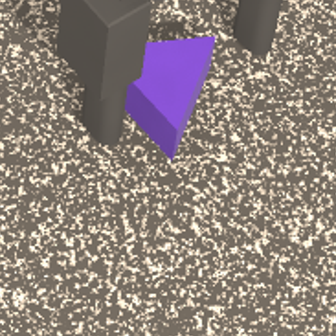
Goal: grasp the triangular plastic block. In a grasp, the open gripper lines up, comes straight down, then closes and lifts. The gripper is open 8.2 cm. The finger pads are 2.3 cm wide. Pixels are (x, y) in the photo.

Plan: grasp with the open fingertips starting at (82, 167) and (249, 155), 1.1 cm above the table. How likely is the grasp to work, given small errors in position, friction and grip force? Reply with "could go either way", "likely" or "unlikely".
could go either way
